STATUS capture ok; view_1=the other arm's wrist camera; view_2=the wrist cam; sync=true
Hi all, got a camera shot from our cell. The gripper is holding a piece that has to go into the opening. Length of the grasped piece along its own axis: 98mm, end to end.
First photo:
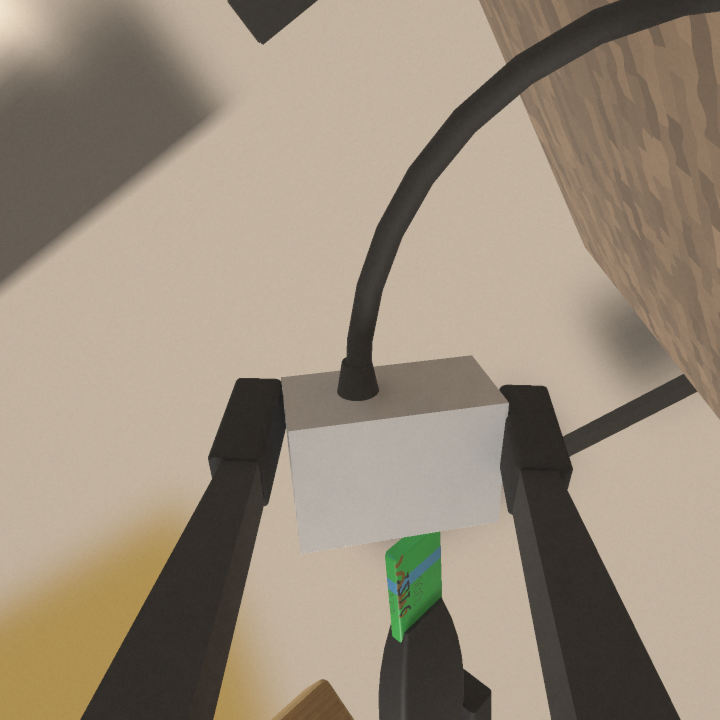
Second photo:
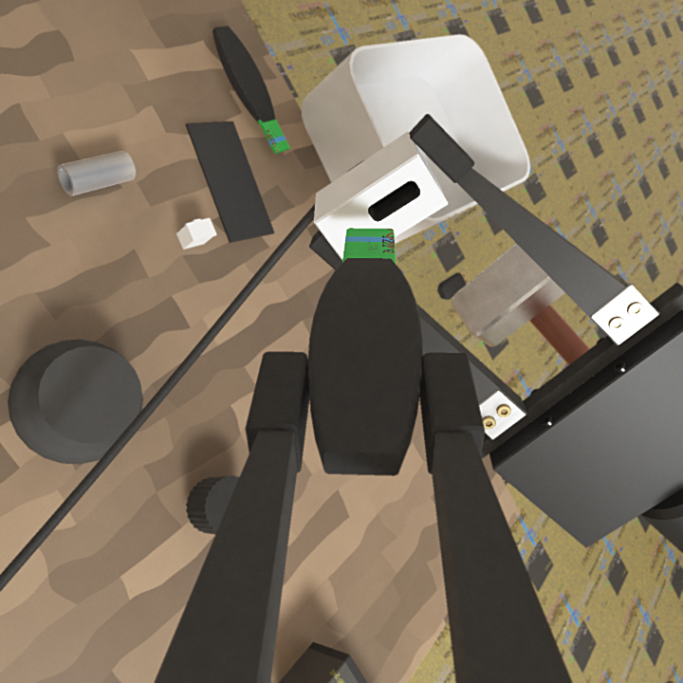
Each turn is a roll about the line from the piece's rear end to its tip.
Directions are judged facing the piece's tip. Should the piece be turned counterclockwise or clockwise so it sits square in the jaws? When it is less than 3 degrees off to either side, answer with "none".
none
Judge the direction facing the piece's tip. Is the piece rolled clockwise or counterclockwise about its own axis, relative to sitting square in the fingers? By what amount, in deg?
counterclockwise, 0.1 degrees
